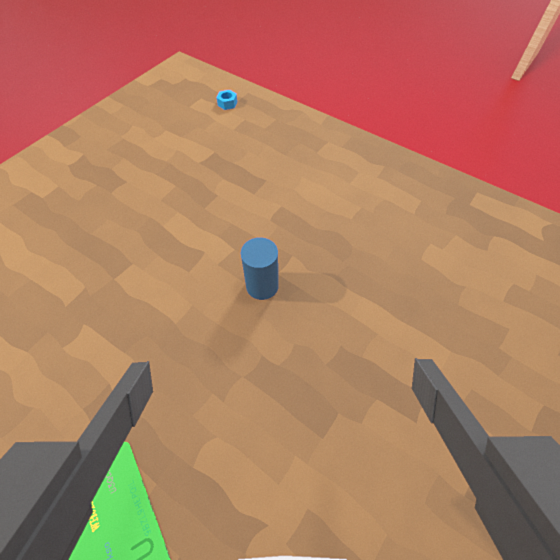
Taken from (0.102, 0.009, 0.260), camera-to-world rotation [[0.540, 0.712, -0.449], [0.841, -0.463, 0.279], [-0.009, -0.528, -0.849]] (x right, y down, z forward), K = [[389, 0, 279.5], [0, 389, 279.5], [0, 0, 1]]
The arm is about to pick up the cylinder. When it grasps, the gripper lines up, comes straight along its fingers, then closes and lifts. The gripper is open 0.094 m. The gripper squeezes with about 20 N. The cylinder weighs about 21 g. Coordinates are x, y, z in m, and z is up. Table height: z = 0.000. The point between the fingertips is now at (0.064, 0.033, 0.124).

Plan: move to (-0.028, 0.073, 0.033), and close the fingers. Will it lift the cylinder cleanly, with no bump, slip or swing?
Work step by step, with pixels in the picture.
Open fingertips: (190, 278) and (326, 276)
Their height above the table: 0.033 m
Way in: clear.
The fingers overlap it by 0.005 m from their tips.
They meet a corner or a slope.
That's too steep for friction to hold.
Answer: No
